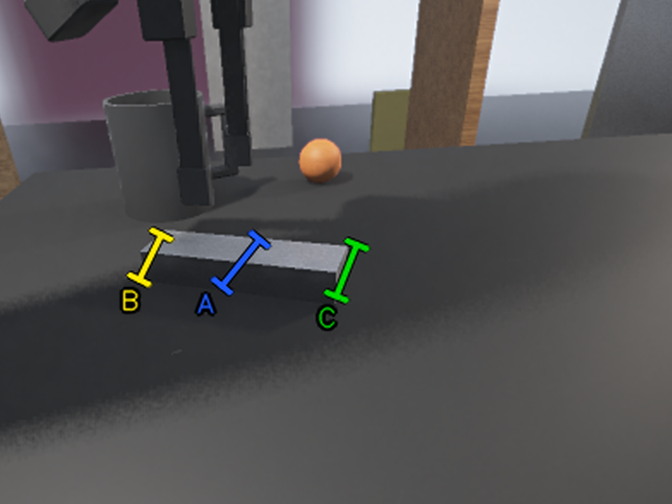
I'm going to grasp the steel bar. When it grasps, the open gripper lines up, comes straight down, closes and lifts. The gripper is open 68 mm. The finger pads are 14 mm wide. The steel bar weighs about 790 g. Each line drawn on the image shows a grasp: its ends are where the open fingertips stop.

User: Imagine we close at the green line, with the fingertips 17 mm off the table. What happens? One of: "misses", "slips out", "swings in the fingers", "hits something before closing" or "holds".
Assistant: swings in the fingers
